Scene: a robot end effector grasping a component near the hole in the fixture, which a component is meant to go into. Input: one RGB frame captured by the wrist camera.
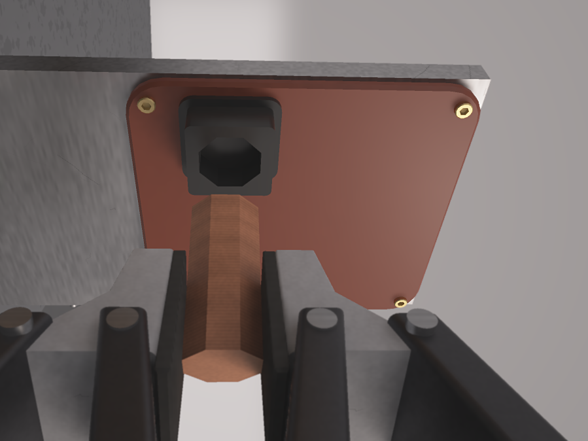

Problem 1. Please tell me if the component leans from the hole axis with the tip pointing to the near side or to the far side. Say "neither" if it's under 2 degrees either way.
Near side
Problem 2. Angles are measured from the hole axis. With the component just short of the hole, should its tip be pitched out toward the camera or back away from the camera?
Back away from the camera
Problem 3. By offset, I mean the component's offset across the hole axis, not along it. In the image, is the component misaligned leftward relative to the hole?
Yes
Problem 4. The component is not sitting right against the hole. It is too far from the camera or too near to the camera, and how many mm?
Too far from the camera, by 2.9 mm.
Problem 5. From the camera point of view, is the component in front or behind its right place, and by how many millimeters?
Behind, 2.9 mm
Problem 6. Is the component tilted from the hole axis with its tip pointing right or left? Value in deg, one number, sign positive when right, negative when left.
0
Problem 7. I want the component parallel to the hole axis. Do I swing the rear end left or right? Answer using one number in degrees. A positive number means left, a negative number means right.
0
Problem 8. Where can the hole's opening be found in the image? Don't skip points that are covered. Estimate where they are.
(230, 162)
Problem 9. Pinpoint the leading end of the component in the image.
(225, 215)
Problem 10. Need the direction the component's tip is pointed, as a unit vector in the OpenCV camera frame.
[-0.03, -0.77, 0.64]
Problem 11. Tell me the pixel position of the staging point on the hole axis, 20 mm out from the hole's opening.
(229, 222)
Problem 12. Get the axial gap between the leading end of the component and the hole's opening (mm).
14.7 mm
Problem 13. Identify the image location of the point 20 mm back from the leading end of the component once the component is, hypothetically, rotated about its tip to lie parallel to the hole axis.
(223, 287)
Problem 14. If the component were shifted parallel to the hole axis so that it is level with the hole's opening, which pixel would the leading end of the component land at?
(226, 172)
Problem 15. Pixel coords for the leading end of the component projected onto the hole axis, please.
(229, 205)
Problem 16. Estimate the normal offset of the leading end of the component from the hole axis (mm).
3.0 mm
